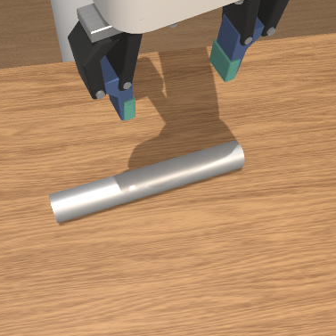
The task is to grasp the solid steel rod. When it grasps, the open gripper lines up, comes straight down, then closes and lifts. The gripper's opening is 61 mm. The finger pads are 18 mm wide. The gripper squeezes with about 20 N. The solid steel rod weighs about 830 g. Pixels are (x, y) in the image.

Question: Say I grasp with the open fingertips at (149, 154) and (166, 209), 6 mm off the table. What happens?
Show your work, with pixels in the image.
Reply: Way in: clear.
The fingers overlap it by 21 mm from their tips.
Width at the pads: 28 mm
Once gripped, the pads press on it about 5° from head-on.
Weight: about 830 g
Center of mass: (148, 180), 10 mm horizontally from the middle of where it's gripped
The pads can hold that.
Answer: It's held firmly, and lifts cleanly.
